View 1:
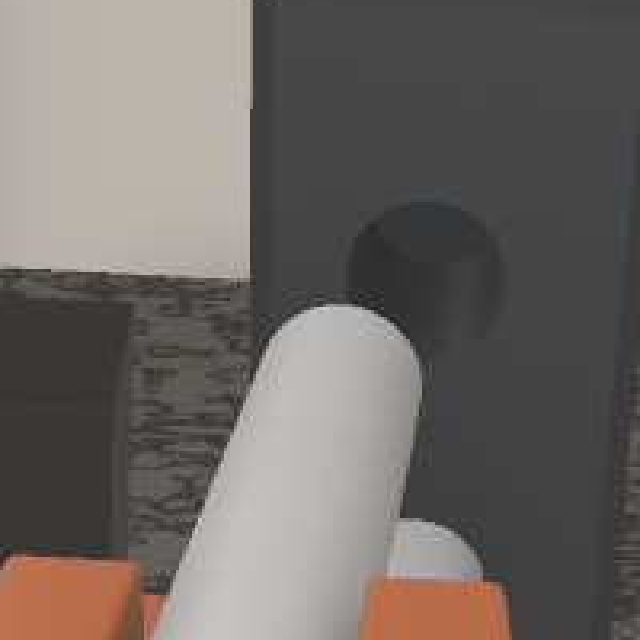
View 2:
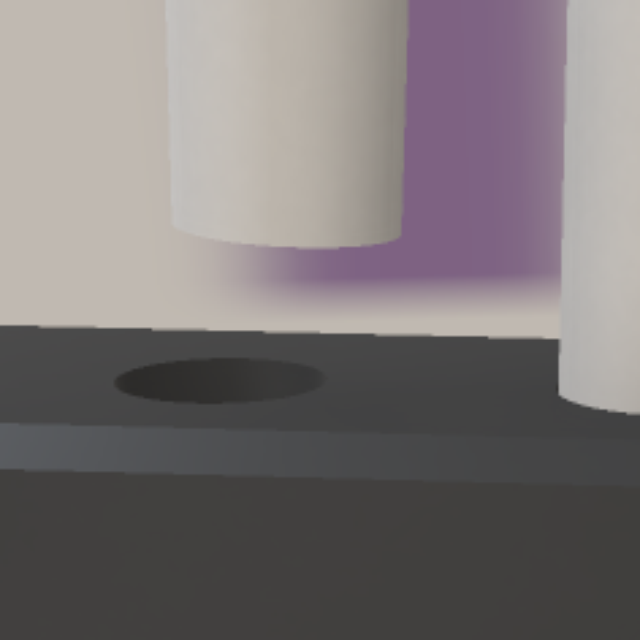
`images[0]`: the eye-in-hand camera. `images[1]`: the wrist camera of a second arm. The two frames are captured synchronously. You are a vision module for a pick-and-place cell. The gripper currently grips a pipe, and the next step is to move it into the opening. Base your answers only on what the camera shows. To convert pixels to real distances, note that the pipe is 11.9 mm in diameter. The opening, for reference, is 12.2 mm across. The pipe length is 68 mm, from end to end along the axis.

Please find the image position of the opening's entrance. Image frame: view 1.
(424, 281)
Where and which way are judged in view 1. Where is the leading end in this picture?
(340, 383)
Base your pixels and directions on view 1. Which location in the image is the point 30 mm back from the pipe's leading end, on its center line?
(286, 568)
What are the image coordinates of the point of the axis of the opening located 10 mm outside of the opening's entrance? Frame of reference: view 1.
(418, 320)
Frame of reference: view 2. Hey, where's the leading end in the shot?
(287, 226)
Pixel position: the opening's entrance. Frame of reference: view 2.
(221, 379)
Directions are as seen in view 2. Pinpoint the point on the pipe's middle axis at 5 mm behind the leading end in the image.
(287, 124)
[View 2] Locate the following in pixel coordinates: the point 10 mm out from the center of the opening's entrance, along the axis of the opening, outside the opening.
(209, 197)
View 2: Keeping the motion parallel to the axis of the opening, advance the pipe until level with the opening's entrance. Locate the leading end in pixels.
(295, 403)
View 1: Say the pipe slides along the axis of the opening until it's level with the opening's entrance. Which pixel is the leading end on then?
(350, 345)
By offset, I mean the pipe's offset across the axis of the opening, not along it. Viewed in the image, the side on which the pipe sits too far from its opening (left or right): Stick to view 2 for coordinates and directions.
Right
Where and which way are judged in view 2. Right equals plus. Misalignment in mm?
4.0 mm
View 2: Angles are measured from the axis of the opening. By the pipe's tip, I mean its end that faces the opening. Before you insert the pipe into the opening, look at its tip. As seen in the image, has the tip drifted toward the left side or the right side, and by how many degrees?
The left side, 3 degrees
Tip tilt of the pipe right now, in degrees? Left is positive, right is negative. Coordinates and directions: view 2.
+3°
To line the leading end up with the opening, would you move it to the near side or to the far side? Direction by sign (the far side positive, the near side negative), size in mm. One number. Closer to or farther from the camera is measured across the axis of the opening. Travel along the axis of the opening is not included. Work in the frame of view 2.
6.4
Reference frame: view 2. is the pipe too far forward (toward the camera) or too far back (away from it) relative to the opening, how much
too far forward, 6.4 mm
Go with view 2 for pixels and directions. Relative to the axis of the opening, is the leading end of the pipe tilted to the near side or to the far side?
Far side
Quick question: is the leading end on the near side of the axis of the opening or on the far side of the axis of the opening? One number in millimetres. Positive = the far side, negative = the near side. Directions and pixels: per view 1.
6.1
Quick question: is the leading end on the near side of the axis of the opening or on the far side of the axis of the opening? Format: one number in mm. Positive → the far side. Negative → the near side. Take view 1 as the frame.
6.1
